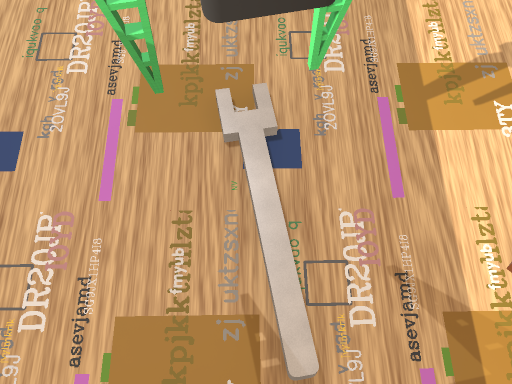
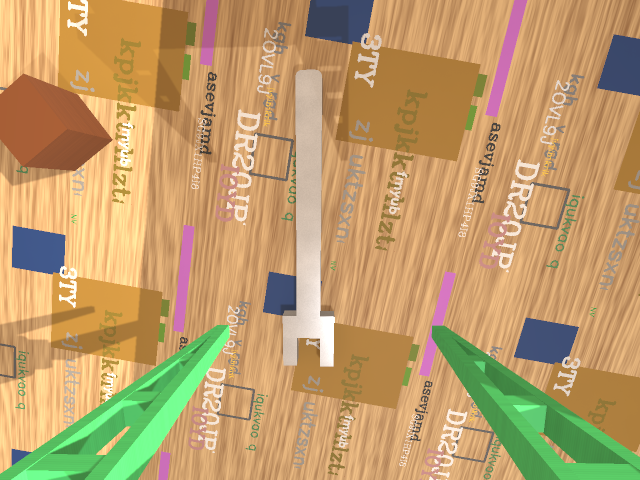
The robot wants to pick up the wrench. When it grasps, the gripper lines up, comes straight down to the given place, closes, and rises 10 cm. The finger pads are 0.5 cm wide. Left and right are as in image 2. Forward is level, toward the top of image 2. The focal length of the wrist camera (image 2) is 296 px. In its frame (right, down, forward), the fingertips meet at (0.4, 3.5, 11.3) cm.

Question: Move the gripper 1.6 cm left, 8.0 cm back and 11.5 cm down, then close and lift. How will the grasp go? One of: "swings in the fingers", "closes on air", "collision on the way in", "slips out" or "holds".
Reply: swings in the fingers
